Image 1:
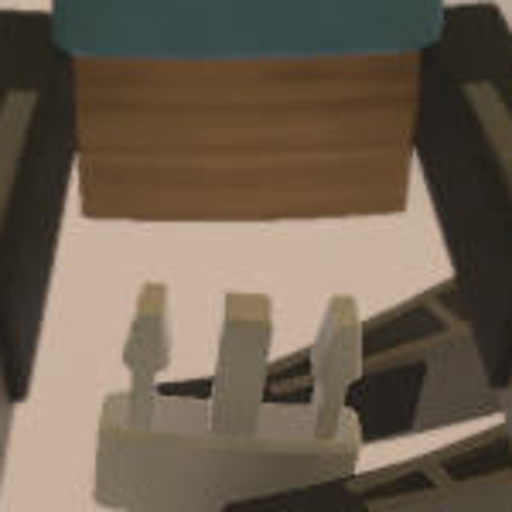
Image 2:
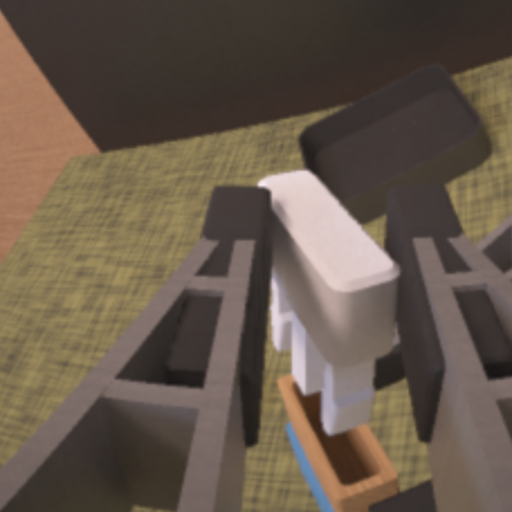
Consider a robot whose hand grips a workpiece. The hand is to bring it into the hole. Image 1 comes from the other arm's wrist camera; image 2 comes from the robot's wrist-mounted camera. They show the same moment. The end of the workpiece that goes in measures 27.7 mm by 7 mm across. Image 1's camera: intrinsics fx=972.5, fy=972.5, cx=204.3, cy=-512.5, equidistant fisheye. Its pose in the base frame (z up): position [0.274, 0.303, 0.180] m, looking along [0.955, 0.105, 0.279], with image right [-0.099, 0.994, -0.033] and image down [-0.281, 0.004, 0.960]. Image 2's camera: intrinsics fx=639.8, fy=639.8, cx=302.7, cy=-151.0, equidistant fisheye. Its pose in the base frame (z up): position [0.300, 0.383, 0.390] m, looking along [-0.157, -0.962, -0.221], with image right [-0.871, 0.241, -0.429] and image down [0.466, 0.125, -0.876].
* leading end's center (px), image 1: [249, 306]
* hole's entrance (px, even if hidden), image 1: [242, 187]
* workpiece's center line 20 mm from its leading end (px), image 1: [231, 421]
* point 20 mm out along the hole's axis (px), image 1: [239, 309]
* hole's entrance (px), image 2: [333, 426]
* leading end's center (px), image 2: [317, 381]
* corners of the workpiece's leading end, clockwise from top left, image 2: [272, 342], [308, 333], [369, 422], [329, 435]
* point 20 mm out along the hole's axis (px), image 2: [321, 376]
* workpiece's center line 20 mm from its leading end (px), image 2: [319, 301]
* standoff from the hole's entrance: 20.6 mm
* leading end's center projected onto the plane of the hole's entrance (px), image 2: [330, 432]
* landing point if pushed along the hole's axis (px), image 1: [253, 181]
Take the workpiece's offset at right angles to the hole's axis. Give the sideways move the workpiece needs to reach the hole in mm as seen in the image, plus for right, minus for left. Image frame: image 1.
-1.1 mm
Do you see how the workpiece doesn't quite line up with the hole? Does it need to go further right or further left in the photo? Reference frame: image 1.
It needs to go further left.
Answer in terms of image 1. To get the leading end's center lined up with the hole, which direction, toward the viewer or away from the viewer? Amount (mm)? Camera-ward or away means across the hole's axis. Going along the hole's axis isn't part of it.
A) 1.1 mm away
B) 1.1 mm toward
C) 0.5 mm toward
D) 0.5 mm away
B
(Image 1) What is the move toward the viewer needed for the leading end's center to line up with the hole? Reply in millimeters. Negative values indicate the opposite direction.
1.1
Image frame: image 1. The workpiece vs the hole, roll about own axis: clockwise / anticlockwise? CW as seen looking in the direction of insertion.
anticlockwise
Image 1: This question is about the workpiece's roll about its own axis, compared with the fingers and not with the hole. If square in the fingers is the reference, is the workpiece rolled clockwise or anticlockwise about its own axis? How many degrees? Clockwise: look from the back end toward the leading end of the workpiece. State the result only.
22° anticlockwise
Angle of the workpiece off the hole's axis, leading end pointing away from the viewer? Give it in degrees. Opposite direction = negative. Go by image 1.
10
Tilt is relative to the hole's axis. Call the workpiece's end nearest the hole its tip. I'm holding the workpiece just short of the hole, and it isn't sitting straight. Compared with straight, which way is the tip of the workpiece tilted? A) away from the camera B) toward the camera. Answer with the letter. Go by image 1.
A
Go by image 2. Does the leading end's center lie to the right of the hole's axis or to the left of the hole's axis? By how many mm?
0.8 mm left
